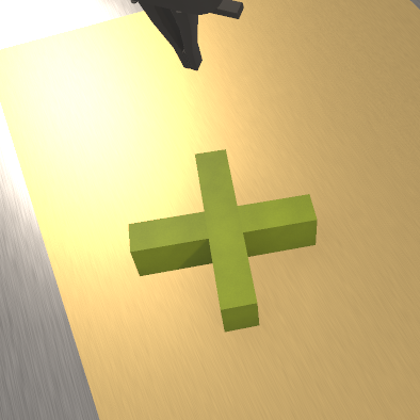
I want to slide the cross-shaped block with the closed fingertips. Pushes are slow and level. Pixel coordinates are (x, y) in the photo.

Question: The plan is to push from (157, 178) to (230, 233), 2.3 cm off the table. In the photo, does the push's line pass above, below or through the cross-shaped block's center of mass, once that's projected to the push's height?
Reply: Through it

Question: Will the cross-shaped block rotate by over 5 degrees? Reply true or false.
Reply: false
